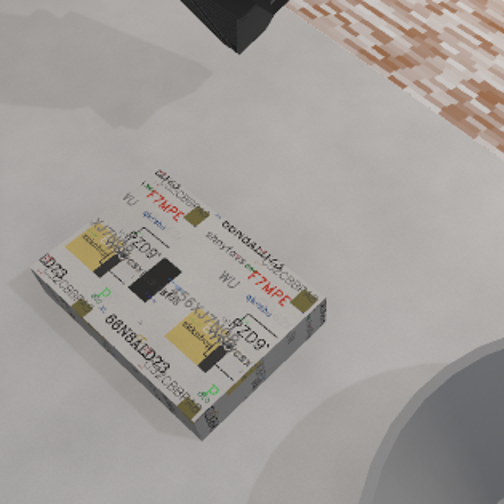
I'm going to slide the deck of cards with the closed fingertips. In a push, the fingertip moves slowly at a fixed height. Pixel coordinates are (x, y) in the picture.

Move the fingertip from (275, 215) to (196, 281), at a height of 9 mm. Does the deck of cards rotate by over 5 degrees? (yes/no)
no
